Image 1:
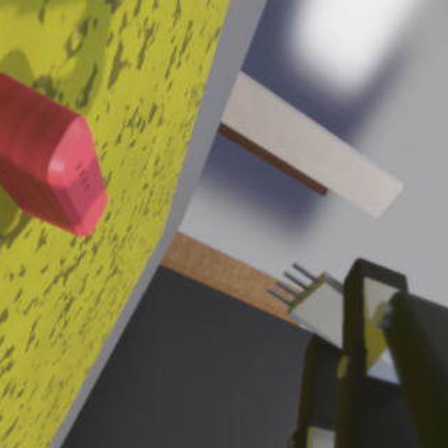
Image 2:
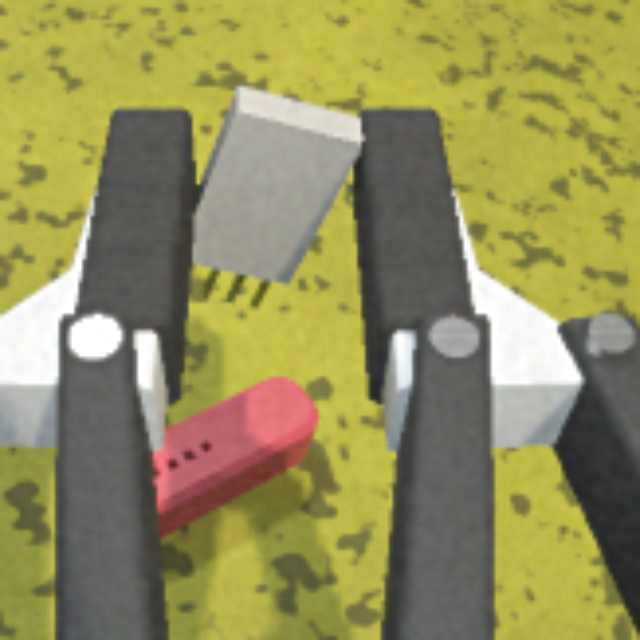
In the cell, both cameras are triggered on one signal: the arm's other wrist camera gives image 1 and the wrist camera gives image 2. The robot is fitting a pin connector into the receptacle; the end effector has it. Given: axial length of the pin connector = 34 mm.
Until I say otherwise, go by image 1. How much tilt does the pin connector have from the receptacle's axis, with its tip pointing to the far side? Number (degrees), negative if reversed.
-6
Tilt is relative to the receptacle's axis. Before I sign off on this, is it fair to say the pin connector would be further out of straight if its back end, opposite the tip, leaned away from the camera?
Yes
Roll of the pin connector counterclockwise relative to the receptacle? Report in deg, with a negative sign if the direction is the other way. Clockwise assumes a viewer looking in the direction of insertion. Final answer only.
-36
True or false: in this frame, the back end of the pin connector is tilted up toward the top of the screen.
False
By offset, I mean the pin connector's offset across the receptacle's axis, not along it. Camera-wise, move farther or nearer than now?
Nearer
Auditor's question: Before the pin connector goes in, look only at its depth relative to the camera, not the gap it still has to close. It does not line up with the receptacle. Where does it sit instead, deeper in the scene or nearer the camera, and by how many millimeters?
Deeper in the scene, 1.8 mm
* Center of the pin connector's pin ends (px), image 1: [280, 276]
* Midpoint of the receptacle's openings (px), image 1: [83, 178]
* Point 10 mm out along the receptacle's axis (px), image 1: [136, 204]
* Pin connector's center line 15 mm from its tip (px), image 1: [326, 307]
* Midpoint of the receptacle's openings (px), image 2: [181, 459]
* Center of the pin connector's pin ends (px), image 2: [217, 297]
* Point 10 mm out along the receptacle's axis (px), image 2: [185, 430]
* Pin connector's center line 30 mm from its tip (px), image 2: [290, 137]
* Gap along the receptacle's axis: 43.8 mm
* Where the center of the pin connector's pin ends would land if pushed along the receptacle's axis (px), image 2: [189, 454]
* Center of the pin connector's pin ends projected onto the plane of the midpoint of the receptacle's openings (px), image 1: [85, 181]
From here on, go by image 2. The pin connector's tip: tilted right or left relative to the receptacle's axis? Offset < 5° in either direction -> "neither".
Left
